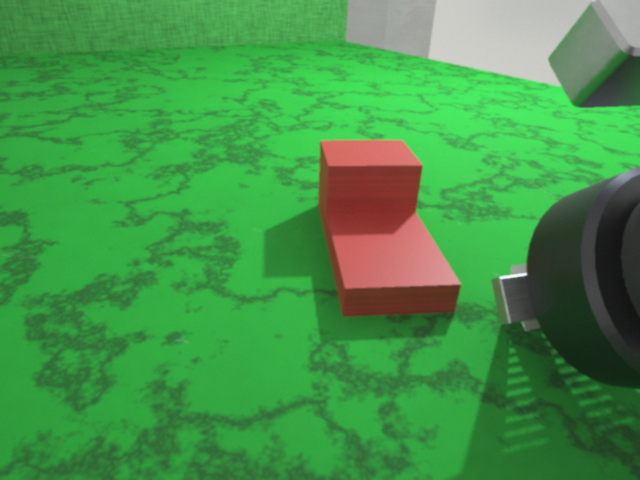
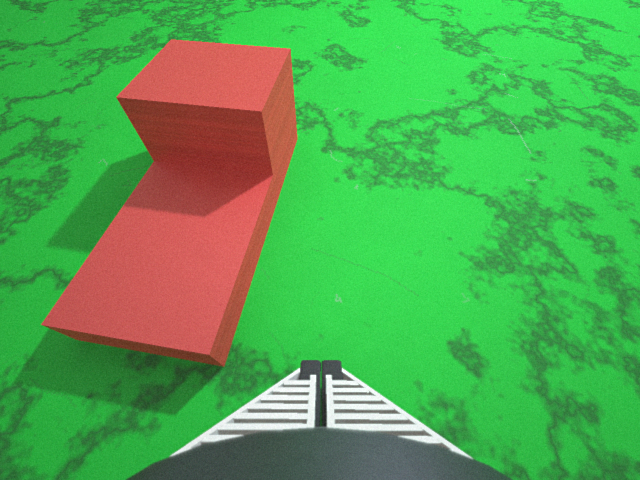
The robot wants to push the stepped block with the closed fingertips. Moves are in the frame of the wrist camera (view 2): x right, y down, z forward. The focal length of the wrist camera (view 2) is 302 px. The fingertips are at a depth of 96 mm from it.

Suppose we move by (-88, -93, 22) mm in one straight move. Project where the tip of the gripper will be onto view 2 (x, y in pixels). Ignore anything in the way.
(95, 107)

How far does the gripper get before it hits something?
About 28 mm

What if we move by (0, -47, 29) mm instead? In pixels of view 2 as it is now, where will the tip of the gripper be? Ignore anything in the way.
(320, 226)
